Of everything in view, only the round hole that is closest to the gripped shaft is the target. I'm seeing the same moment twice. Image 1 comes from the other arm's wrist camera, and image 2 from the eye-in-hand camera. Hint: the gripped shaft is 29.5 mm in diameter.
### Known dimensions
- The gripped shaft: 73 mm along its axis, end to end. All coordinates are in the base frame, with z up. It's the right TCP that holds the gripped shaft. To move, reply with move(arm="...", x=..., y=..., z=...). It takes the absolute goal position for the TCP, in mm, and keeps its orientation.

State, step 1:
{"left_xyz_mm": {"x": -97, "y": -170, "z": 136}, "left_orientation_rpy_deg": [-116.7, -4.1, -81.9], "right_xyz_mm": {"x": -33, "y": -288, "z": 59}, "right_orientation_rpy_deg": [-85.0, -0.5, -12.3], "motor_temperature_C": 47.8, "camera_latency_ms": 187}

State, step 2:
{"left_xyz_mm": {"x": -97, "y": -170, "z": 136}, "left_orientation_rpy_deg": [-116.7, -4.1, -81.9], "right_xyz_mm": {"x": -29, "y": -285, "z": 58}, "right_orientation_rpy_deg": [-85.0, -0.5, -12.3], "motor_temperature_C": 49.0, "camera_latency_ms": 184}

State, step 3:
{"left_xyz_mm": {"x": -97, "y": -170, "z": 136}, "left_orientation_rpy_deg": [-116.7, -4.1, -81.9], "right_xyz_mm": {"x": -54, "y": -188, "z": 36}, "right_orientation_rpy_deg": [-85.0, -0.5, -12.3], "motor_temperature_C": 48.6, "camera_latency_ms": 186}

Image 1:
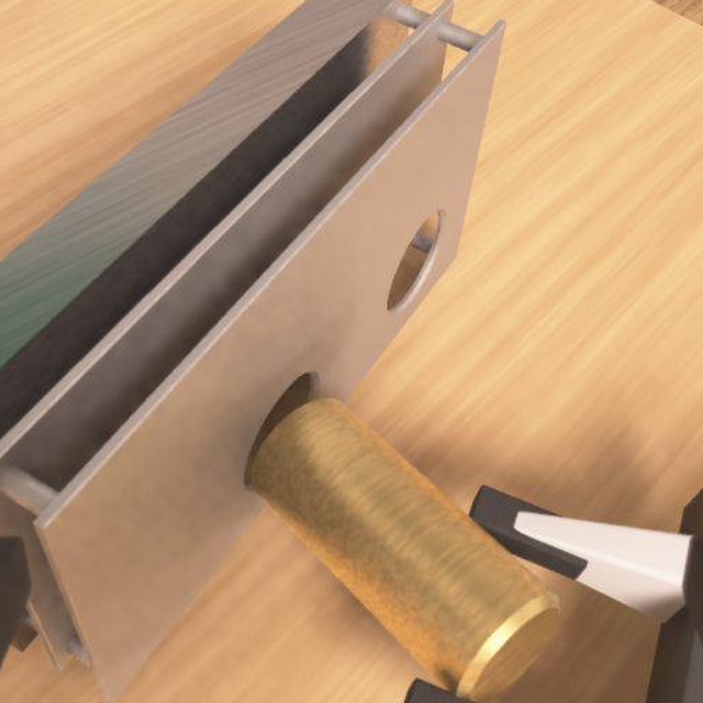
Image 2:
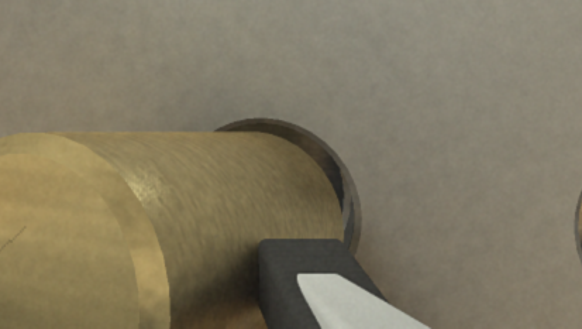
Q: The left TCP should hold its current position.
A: move(arm="left", x=-97, y=-170, z=136)

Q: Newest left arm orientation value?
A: [-116.7, -4.1, -81.9]
